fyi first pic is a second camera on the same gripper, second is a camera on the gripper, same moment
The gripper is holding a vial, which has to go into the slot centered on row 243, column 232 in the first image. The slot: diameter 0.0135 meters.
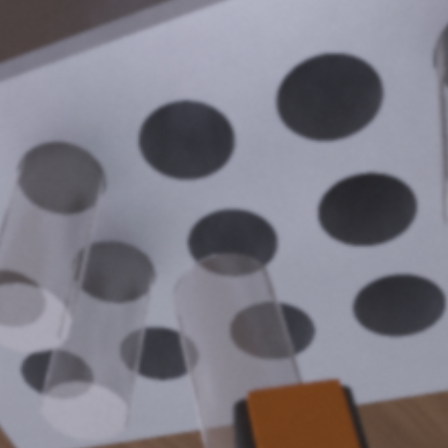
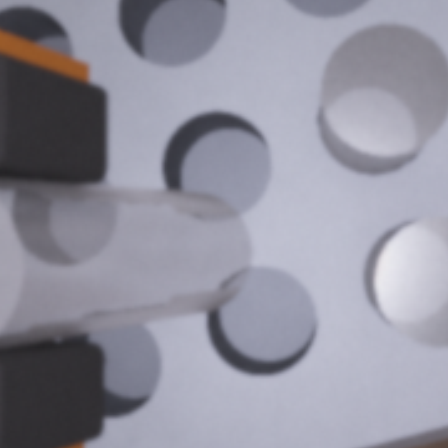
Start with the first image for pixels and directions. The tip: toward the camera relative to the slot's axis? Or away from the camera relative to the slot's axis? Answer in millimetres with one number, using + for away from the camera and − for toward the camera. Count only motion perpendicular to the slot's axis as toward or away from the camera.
-11

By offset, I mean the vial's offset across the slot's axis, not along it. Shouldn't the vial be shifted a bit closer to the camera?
No

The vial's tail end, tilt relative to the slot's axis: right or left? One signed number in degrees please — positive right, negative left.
14

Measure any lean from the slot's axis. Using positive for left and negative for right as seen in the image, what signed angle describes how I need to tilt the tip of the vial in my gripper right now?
-14°
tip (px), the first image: (220, 287)
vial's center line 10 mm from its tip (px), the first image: (234, 339)
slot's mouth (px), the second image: (216, 166)
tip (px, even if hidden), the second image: (197, 252)
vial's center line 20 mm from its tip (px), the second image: (125, 256)
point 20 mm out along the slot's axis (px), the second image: (202, 154)
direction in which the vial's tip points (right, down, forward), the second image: [0.39, -0.04, 0.92]
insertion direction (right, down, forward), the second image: [0.14, -0.02, 0.99]
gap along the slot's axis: 21 mm
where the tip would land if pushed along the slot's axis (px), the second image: (212, 252)
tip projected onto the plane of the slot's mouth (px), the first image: (233, 187)
